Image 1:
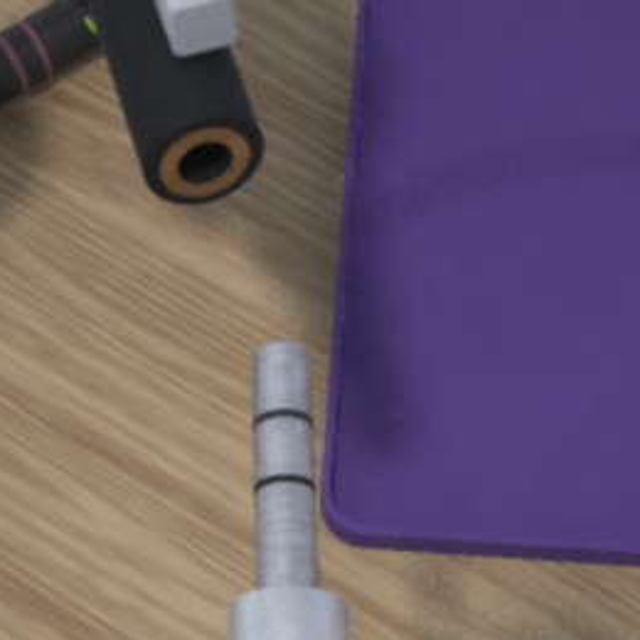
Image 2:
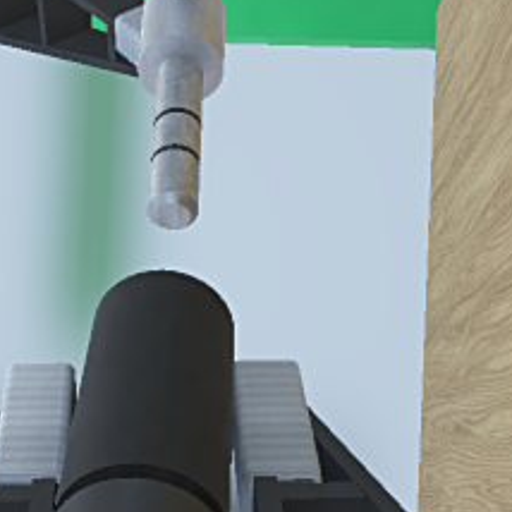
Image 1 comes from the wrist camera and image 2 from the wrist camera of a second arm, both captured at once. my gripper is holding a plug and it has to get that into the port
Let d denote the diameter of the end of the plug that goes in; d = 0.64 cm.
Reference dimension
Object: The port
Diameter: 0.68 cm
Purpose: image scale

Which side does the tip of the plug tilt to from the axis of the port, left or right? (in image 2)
Right
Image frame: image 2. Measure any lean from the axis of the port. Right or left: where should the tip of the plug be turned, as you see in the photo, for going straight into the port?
left
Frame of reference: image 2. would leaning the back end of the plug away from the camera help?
yes
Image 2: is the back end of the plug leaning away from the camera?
no
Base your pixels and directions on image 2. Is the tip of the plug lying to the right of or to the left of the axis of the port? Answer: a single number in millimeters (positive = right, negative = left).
-0.6
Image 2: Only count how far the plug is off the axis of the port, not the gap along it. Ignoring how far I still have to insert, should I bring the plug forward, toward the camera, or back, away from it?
I should bring it forward.
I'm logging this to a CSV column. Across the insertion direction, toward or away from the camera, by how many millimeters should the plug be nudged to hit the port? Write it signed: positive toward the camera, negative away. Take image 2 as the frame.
1.1
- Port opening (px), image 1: [205, 163]
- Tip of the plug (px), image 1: [281, 351]
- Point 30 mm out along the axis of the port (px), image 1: [279, 378]
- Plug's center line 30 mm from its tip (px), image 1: [287, 610]
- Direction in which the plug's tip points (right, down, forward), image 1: [-0.01, -0.93, 0.36]
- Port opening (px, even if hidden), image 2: [163, 328]
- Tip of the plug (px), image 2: [172, 216]
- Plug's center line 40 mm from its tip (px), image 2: [183, 29]
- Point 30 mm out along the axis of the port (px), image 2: [179, 198]
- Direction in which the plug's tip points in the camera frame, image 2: [-0.09, 0.71, -0.70]
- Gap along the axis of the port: 27.2 mm
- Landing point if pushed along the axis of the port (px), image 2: [157, 337]
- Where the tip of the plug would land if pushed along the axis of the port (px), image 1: [213, 156]
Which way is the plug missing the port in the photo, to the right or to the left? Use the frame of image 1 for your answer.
It's missing it to the right.
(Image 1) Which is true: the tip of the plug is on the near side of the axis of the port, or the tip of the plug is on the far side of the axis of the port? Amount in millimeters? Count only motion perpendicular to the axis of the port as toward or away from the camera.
Near side, 0.5 mm
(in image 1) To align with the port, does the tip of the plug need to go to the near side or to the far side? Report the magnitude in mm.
Far side, 0.5 mm
